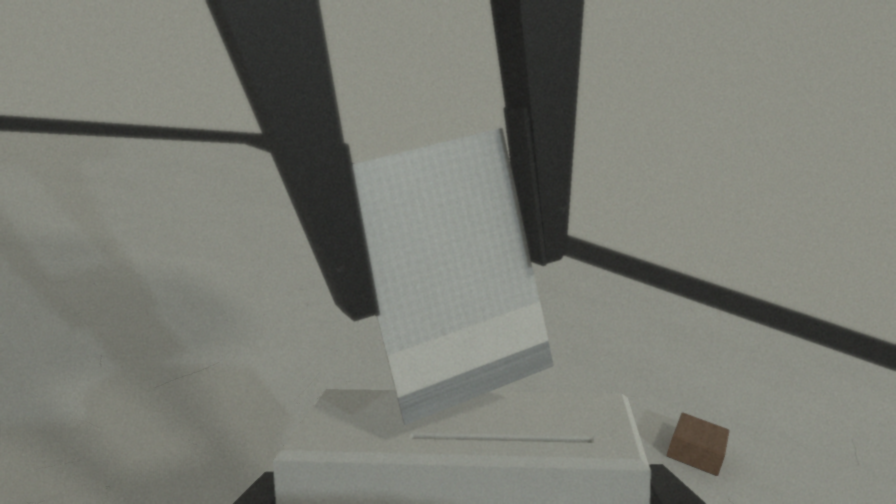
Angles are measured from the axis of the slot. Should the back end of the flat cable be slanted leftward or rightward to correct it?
It should be slanted rightward.

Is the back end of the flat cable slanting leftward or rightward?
It slants leftward.

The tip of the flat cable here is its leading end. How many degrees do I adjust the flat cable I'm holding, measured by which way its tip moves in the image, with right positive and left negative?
-11°

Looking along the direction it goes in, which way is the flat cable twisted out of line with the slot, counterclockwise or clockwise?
It's twisted 32° counterclockwise out of line.

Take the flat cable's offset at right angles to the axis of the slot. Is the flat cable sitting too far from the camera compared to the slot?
Yes

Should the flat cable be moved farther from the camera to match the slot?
No

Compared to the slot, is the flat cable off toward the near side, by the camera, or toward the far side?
Toward the far side, 1.4 mm.

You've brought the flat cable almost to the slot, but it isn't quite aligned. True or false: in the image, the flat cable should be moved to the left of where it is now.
False

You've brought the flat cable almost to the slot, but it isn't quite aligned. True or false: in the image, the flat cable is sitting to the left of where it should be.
True
